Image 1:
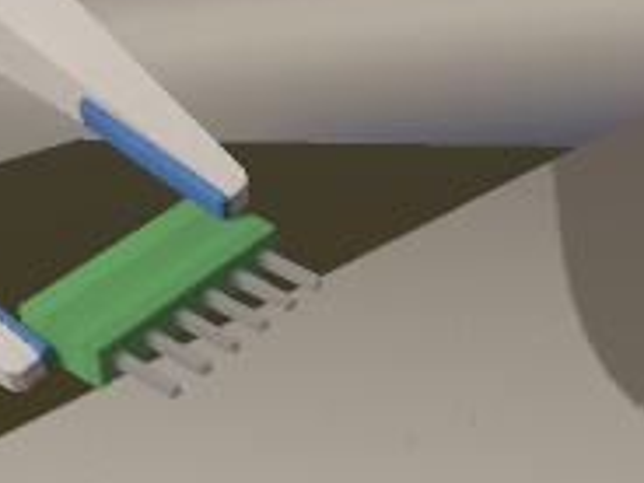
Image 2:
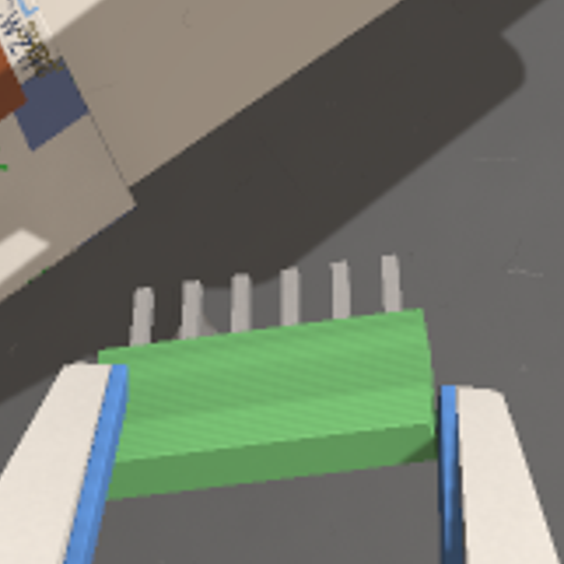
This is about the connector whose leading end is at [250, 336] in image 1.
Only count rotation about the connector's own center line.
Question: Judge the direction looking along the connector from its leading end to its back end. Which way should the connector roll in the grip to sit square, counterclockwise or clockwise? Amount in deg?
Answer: counterclockwise, 12 deg
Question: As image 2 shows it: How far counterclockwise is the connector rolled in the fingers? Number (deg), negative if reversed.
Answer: 12
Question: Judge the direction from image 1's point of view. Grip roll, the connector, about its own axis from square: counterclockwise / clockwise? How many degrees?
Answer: clockwise, 12 deg
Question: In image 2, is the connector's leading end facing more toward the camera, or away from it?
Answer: away
